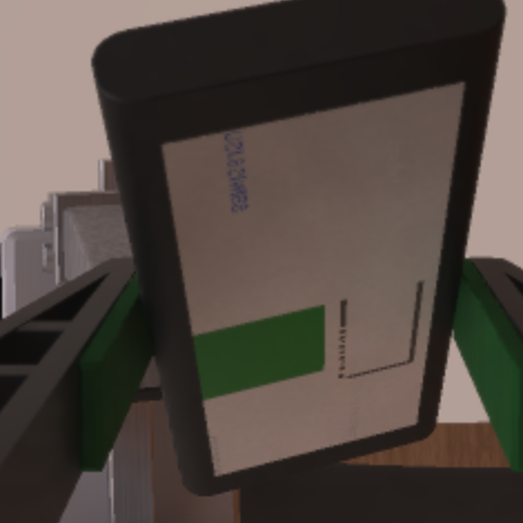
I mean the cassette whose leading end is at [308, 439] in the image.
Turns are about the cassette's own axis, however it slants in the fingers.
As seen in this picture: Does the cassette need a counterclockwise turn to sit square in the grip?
no
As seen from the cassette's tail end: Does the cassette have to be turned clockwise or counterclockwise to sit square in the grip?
clockwise
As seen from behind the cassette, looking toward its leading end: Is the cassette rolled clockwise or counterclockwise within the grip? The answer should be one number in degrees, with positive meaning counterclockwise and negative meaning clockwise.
15
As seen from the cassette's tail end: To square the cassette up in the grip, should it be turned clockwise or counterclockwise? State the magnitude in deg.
clockwise, 15 degrees
